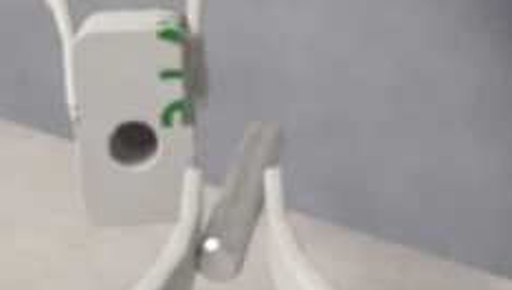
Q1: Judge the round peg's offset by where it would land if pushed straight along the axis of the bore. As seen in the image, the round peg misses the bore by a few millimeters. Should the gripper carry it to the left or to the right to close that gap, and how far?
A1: To the left, 27.5 mm
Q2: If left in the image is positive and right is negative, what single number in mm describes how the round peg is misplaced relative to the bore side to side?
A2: -27.5 mm
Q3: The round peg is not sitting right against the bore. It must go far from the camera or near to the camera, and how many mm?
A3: Far from the camera, by 2.2 mm.
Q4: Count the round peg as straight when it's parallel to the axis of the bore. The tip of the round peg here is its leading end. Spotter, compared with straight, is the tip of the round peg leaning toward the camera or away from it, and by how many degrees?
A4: Toward the camera, 10°
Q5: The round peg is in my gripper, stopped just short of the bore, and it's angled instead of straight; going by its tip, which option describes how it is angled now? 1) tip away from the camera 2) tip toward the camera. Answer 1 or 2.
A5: 2
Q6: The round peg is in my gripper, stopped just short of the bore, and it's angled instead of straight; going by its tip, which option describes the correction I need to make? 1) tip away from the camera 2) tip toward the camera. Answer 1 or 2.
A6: 1
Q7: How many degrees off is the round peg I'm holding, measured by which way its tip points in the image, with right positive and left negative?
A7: 14°
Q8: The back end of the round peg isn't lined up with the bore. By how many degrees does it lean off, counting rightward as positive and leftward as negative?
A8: -14°
